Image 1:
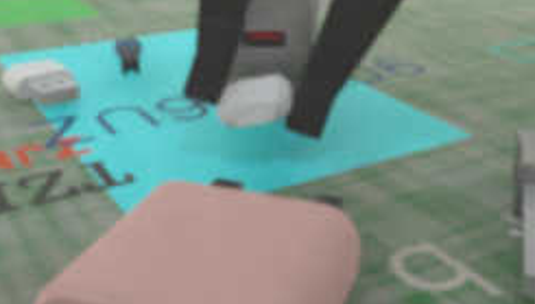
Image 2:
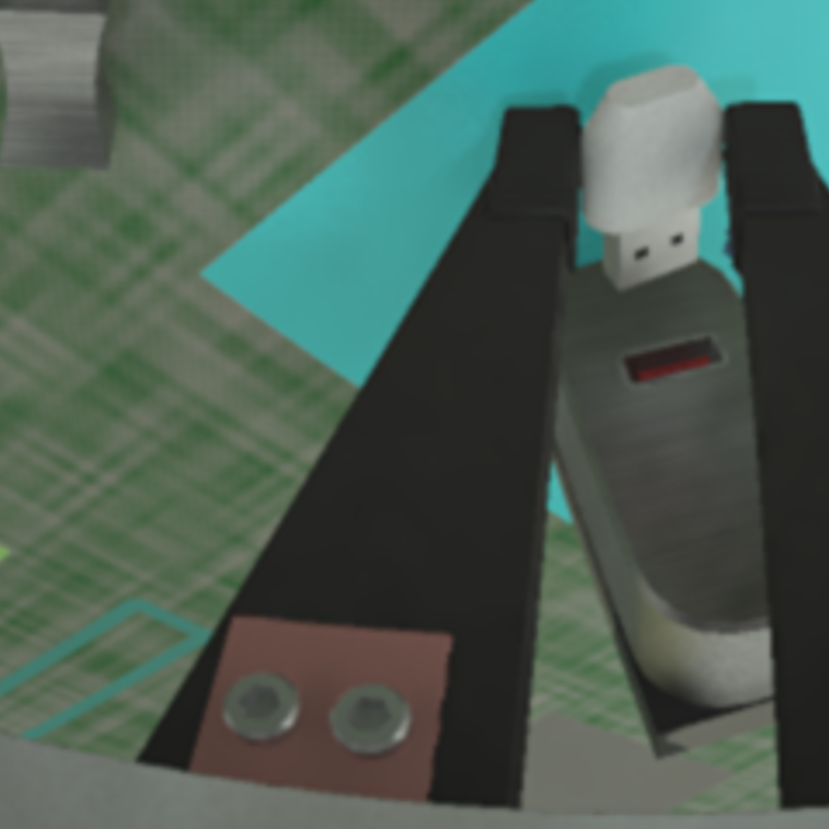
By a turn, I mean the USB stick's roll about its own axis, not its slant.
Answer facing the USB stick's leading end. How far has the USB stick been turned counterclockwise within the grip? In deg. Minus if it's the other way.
-29

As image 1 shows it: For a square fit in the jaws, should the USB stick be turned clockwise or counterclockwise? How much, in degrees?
29° clockwise
